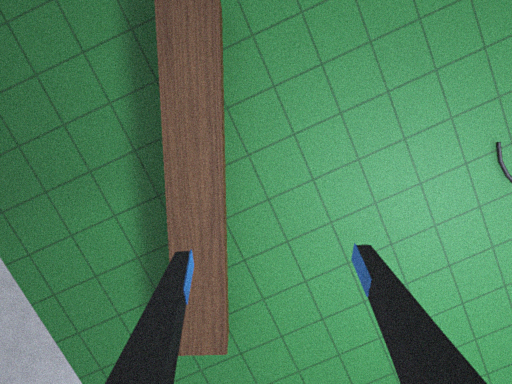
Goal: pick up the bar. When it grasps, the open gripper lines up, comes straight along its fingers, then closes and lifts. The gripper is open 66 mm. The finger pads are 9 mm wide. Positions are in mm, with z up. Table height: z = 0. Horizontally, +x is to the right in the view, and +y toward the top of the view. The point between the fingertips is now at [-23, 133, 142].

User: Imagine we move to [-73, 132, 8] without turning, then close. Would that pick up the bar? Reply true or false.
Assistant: true
